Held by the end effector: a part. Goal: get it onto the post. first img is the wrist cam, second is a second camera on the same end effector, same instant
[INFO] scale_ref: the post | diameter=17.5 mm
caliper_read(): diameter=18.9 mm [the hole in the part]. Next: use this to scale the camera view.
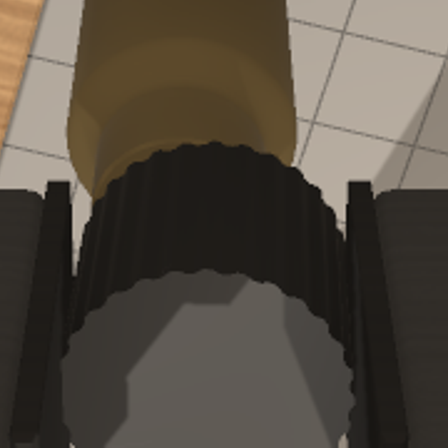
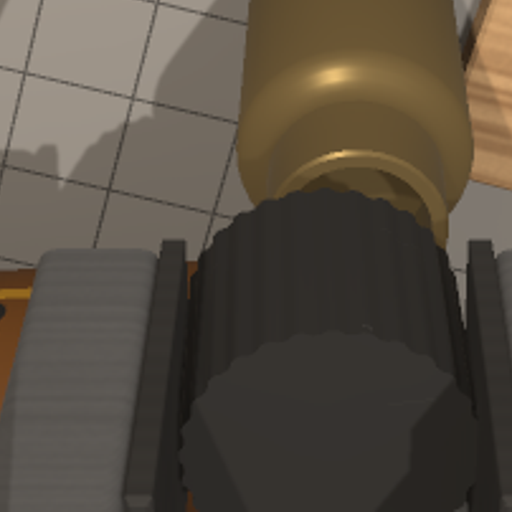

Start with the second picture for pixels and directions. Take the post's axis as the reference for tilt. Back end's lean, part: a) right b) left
a
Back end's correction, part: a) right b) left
b
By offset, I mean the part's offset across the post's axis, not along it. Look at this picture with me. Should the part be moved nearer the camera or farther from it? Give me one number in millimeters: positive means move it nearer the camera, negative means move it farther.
+1.6 mm
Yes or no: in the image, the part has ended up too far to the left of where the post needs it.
Yes
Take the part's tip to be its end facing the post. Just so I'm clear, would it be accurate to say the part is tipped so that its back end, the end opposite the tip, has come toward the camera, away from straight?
No
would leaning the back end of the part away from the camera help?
no
